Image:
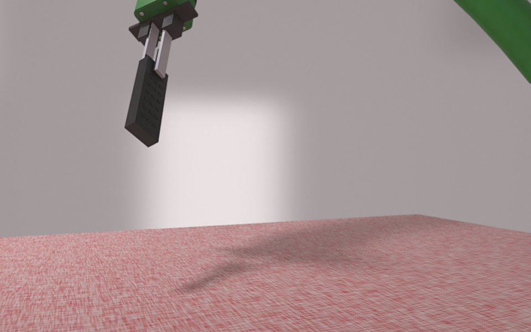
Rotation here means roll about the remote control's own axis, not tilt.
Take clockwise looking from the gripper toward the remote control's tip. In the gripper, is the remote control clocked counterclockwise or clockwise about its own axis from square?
clockwise
